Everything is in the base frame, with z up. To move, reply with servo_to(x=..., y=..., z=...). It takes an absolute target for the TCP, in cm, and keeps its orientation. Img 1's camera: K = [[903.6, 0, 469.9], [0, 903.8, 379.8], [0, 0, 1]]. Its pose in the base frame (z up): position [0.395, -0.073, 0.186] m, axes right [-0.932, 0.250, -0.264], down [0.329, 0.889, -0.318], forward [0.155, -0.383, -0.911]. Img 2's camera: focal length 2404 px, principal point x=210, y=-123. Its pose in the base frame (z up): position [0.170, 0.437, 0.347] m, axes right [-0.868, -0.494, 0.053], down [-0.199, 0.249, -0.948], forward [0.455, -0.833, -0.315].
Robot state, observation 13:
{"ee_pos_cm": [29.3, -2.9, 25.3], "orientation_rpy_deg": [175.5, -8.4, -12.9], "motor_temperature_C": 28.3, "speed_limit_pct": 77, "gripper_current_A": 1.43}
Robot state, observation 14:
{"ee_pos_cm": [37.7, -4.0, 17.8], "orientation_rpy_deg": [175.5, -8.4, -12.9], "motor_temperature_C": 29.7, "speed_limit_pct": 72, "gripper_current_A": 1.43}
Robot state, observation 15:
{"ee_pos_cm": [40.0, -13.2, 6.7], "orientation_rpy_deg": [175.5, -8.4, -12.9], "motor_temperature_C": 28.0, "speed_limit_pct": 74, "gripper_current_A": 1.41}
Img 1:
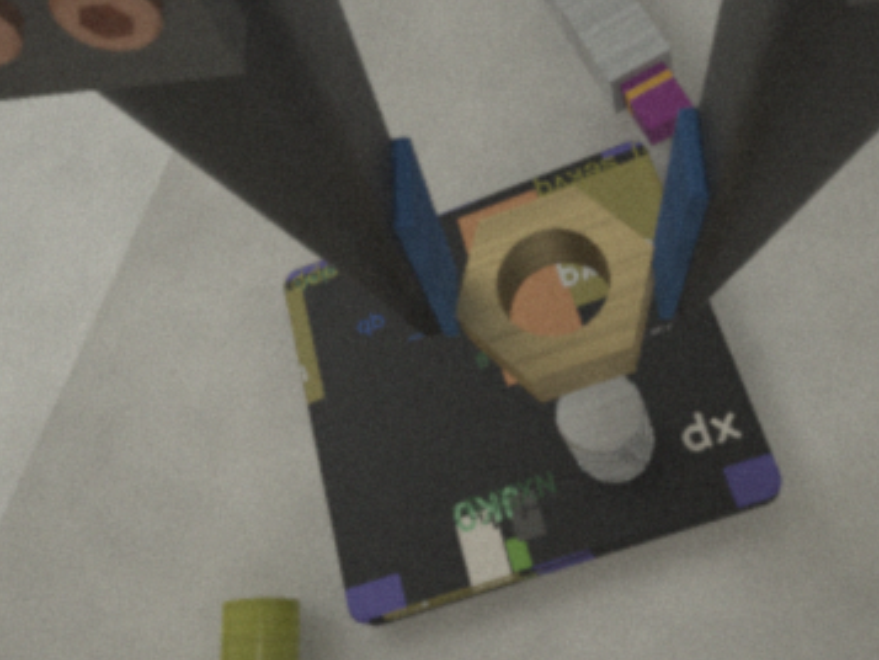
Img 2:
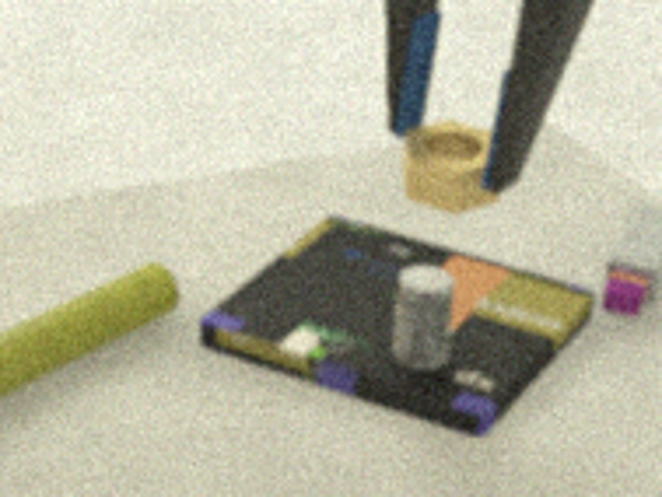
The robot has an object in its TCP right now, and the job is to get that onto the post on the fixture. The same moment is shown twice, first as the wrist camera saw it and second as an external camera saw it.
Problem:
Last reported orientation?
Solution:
[175.5, -8.4, -12.9]
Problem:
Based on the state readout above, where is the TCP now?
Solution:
[40.0, -13.2, 6.7]
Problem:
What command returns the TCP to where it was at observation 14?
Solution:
servo_to(x=37.7, y=-4.0, z=17.8)
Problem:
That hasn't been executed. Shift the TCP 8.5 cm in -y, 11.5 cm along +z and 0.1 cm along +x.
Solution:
servo_to(x=40.1, y=-21.7, z=18.2)
